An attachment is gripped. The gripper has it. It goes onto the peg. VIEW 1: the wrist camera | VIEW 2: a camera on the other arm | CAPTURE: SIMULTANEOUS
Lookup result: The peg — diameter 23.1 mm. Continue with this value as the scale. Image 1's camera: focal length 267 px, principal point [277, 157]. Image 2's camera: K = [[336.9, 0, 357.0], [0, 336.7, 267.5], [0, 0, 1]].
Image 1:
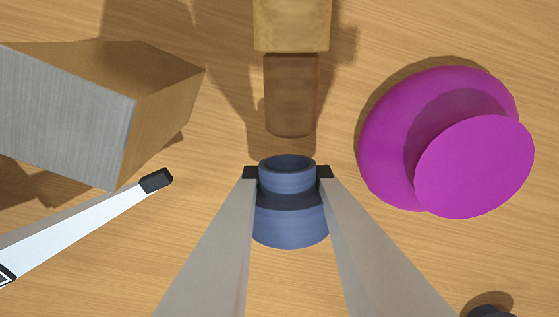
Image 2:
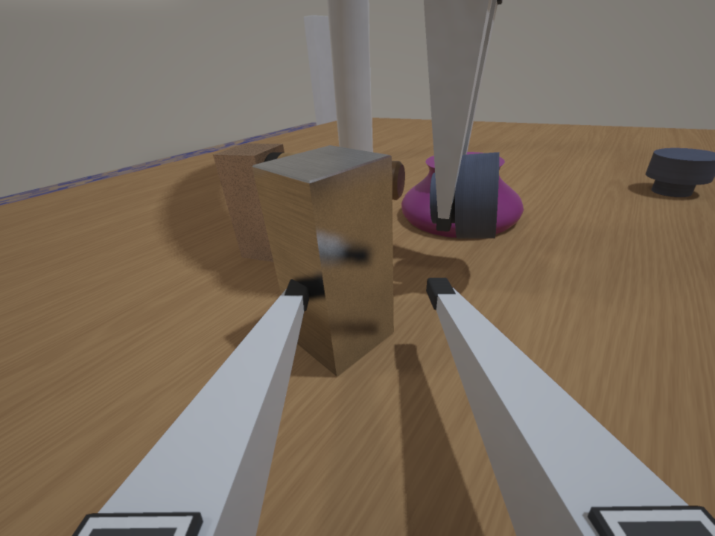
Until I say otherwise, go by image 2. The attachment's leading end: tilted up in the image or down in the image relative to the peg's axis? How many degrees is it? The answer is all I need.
5 degrees down
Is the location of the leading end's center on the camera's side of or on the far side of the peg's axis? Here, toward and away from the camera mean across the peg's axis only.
far side
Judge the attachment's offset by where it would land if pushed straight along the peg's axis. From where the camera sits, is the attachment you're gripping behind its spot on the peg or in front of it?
Behind
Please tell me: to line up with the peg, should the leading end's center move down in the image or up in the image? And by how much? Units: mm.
9 mm up
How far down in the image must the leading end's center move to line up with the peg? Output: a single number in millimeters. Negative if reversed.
-9
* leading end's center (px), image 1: [287, 162]
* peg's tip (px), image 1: [290, 131]
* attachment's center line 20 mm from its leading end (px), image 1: [288, 197]
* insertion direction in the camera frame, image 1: [0.00, -0.92, -0.40]
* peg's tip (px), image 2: [401, 181]
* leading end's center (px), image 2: [433, 198]
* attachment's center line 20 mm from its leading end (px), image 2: [468, 197]
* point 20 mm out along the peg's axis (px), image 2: [434, 182]
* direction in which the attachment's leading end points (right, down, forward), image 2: [-0.94, -0.04, 0.35]
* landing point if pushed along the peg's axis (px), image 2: [400, 196]
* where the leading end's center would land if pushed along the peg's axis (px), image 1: [287, 125]
